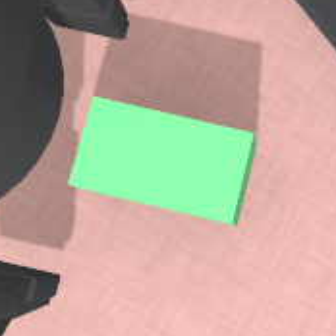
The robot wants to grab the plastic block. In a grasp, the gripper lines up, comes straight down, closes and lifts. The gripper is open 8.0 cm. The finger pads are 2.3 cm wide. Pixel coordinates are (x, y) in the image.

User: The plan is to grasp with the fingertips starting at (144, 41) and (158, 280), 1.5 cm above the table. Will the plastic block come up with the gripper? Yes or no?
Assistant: Yes
